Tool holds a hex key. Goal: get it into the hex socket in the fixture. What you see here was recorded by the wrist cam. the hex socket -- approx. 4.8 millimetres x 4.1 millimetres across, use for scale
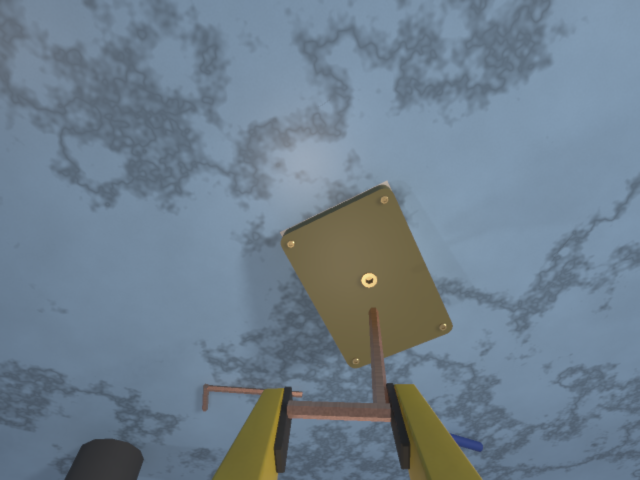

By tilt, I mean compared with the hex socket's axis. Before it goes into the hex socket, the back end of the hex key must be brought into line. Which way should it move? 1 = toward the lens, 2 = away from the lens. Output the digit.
2
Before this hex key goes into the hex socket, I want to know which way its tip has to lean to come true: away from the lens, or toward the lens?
Toward the lens
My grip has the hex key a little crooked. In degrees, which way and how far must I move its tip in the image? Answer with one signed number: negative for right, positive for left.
2°
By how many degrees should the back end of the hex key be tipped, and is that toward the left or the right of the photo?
2°, toward the right.
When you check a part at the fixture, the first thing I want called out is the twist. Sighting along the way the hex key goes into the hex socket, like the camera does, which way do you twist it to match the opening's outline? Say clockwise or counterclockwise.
counterclockwise
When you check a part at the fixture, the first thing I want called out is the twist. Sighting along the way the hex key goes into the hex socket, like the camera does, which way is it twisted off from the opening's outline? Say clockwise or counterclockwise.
clockwise
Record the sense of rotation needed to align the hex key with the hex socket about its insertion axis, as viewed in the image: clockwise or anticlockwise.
anticlockwise
